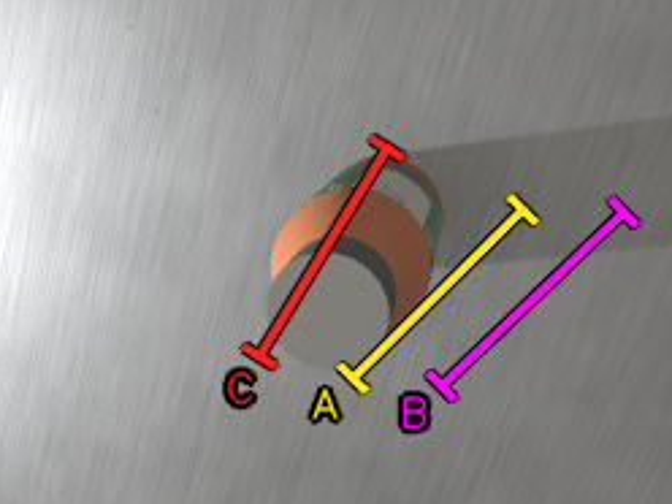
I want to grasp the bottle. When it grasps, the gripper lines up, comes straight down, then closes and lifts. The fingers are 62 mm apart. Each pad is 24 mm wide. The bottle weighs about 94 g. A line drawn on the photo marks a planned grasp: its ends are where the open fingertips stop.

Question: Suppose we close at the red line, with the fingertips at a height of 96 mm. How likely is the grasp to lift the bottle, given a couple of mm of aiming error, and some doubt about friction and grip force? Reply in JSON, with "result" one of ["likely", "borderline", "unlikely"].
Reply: {"result": "likely"}
